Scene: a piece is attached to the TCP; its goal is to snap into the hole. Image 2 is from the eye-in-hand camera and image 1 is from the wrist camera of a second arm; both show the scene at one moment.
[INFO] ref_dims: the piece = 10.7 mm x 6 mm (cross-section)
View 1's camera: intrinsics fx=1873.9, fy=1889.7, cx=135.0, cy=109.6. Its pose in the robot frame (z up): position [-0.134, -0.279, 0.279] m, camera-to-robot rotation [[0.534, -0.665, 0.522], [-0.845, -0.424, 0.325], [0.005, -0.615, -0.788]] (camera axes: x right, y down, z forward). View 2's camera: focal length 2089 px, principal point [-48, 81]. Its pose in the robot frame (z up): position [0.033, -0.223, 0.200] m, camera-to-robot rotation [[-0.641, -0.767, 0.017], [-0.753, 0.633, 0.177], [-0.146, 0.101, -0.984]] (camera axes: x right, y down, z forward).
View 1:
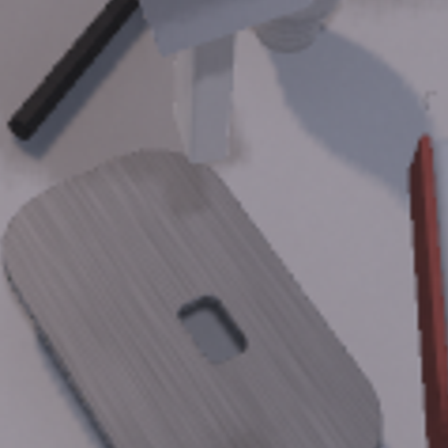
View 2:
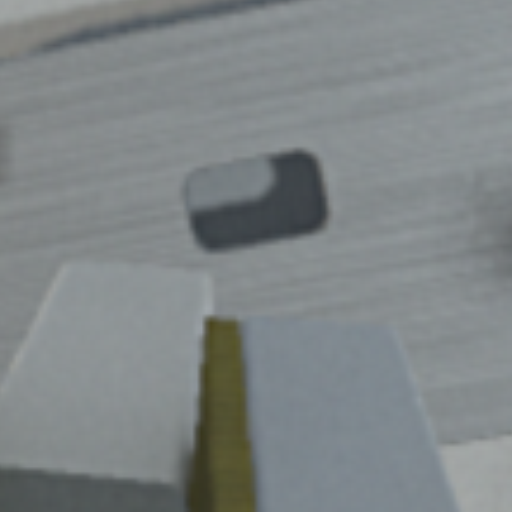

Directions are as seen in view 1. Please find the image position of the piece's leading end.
[200, 133]
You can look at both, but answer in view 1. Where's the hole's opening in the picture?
[212, 328]
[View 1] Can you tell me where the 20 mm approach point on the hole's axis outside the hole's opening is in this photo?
[217, 261]
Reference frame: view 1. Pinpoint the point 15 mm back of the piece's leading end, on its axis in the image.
[204, 69]
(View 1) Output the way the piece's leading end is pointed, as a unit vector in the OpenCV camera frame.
[-0.01, 0.62, 0.79]
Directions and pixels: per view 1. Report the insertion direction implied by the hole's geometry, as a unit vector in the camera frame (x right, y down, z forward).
[-0.01, 0.62, 0.79]
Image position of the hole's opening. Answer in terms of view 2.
[256, 202]
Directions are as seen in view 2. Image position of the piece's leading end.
[133, 307]
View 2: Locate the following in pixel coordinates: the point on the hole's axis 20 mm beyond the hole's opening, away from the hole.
[256, 241]
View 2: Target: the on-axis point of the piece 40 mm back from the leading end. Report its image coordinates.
[88, 462]
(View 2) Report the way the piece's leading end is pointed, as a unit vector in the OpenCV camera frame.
[0.14, -0.09, 0.99]
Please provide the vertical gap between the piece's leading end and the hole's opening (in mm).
42.6 mm
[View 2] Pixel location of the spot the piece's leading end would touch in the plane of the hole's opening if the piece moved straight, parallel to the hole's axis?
[162, 209]
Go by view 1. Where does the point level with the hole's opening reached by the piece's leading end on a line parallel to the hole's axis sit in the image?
[191, 288]
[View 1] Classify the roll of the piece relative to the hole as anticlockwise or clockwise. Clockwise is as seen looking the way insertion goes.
Clockwise
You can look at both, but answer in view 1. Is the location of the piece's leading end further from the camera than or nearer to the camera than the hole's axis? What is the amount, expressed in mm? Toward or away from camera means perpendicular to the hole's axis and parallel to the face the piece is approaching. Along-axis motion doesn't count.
Further, 7.6 mm
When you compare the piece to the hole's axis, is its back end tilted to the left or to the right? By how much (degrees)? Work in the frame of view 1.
0°
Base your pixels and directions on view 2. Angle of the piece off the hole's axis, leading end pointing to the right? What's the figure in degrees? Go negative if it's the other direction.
0
